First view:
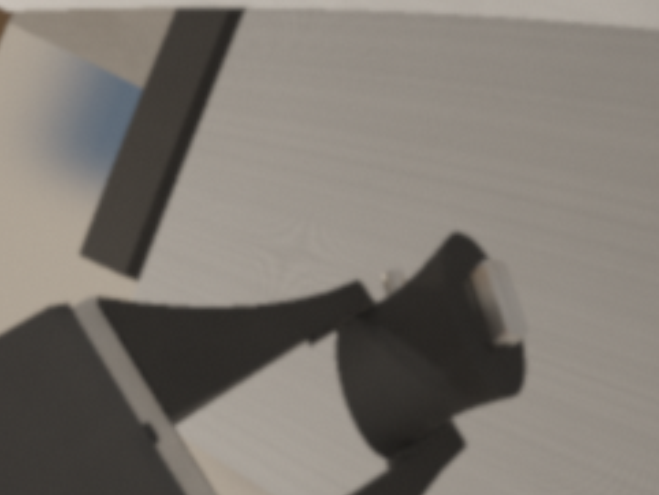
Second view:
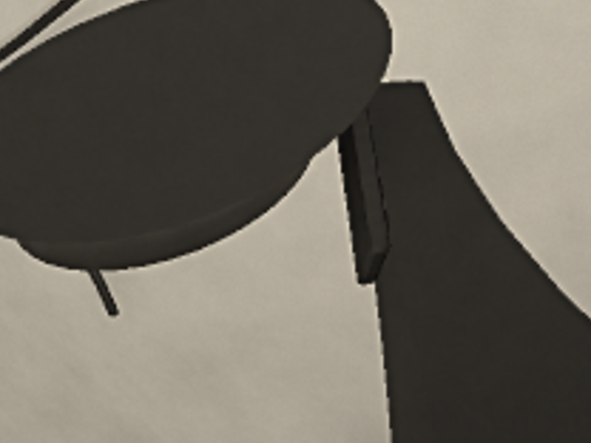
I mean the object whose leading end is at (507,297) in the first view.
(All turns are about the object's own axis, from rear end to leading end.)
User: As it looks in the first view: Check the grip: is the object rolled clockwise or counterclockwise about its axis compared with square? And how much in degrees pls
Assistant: 22.1° clockwise

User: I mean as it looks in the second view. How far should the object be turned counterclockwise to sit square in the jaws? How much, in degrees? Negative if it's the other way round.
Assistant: -22.1

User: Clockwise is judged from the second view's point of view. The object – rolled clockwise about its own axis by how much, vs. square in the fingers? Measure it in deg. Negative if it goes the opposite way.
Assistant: -22.1
